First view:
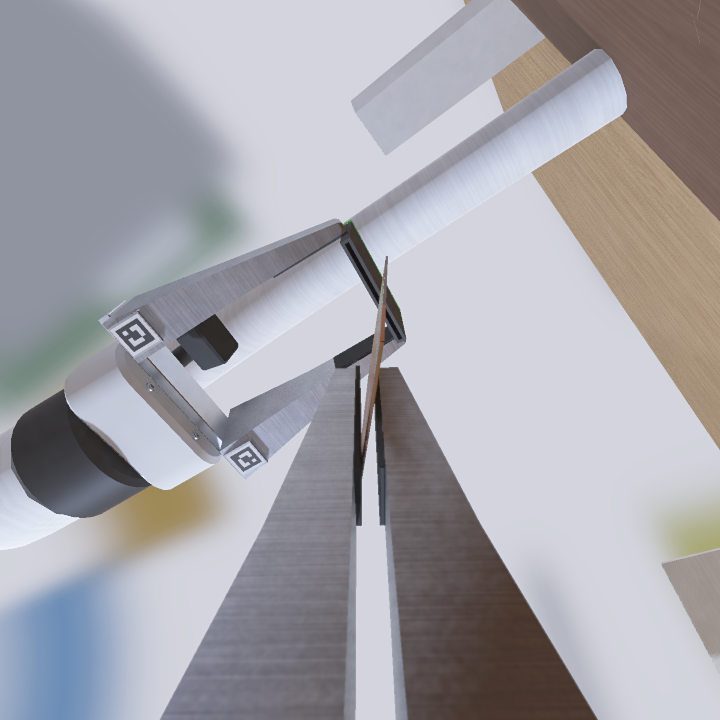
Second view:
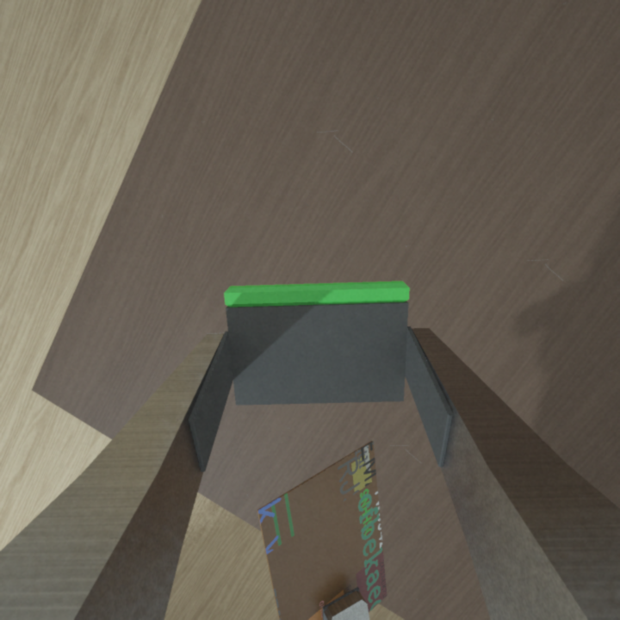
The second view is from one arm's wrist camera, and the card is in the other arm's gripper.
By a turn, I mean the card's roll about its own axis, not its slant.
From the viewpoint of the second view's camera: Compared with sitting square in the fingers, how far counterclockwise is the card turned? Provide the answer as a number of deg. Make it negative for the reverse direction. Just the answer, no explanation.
+8.6
